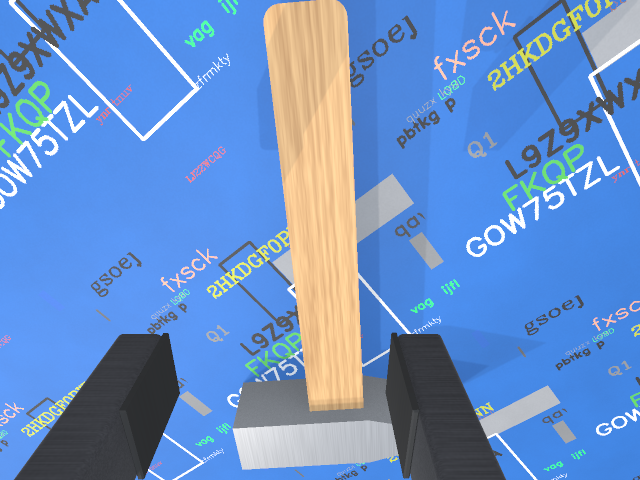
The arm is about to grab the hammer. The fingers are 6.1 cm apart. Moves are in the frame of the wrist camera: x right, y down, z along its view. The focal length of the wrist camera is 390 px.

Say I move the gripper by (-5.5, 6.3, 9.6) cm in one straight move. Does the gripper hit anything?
Yes
